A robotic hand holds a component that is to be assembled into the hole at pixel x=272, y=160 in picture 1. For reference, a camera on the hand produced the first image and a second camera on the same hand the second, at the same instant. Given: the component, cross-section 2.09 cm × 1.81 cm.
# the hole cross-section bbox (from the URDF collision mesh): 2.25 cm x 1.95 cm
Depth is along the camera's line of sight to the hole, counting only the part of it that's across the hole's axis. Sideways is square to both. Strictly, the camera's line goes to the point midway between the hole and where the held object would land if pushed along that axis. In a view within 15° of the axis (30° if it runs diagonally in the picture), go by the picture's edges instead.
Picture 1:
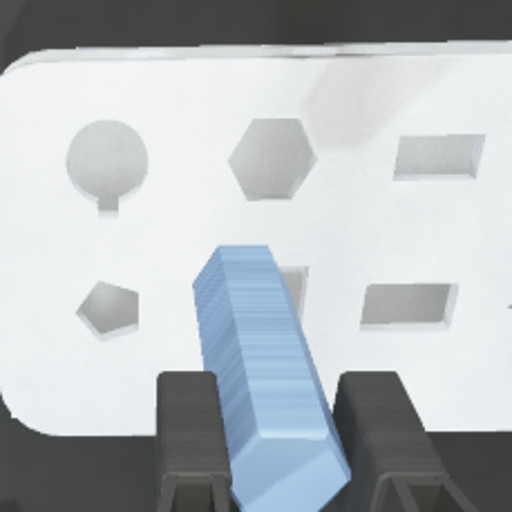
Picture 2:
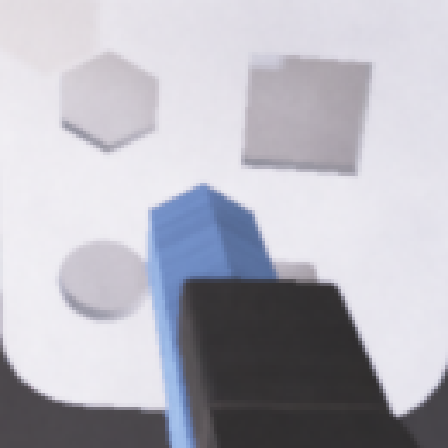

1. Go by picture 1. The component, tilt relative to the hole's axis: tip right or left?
right

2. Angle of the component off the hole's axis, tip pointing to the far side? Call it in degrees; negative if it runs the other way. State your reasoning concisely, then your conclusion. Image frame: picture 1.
Tip at [238, 281]
50 mm back along its center line: [270, 412]
If it were straight, that would be at [277, 388]
The difference has a component of 18.8 px to the far side
At about 5.05 px/mm, that's 18.8 / 5.05 = 3.7 mm
Its back end leans asin(3.7 / 50) = 4° that way, so its tip points to the near side
=> -4

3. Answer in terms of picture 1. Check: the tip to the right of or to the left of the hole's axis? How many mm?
left, 19.0 mm

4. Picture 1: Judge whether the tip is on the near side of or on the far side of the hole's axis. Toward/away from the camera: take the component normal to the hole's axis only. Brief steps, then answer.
Picture 1: tip at [238, 281], hole at [272, 160]
Picture 2: tip at [198, 234], hole at [108, 102]
Let g be the gap along the axis, d the offset away from picture 1's camera, and s the offset to the right in picture 1
s ≈ -19.0 mm
In picture 1 it looks 15.9 mm out along the axis: 0.28 g + 0.95 d + 0.15 s = 15.9
In picture 2 it looks 19.8 mm out along the axis: 0.32 g - 0.59 d - 0.75 s = 19.8
Solving: g = 34.8 mm, d = 9.5 mm
=> far side

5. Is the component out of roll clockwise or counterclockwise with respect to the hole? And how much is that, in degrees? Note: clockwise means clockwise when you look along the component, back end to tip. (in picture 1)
0°

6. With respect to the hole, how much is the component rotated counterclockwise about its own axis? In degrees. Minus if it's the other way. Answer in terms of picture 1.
0
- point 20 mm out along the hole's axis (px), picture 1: [287, 181]
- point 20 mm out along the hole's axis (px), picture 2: [102, 136]
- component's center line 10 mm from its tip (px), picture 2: [205, 261]
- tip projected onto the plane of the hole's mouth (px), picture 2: [194, 161]
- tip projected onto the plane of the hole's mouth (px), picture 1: [221, 232]

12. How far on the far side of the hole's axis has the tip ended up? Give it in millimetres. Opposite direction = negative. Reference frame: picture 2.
11.6
